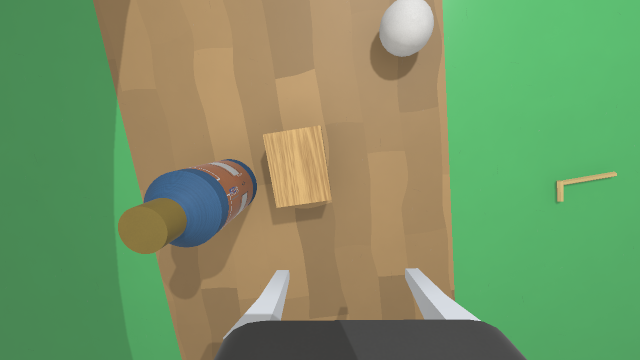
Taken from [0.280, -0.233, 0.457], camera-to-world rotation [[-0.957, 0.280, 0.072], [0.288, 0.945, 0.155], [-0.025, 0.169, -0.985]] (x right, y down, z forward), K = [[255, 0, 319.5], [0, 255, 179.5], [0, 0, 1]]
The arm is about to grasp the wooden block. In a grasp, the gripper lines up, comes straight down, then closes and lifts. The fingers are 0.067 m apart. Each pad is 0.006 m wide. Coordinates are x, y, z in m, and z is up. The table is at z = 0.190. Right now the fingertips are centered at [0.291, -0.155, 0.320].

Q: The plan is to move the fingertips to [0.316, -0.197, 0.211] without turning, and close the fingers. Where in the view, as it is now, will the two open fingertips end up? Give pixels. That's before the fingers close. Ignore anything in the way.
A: [267, 183] and [335, 182]

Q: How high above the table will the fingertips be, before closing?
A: 0.021 m

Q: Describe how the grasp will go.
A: It's held firmly, and lifts cleanly.
